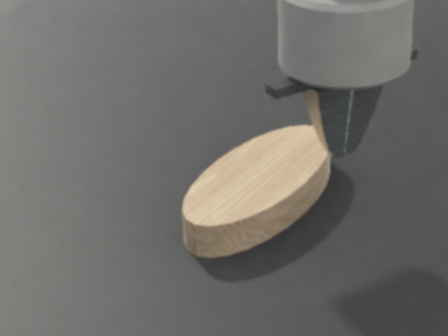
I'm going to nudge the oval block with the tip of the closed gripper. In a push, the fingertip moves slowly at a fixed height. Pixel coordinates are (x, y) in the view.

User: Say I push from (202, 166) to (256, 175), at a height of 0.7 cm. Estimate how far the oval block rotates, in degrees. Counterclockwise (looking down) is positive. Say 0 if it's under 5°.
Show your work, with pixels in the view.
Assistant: In the view, it goes mostly right.
The center of mass is at (260, 186). Projected to the push's height, it's at (260, 191).
The push's line passes above the center of mass.
Pushing right, above the center of mass, turns it clockwise.
Answer: -20
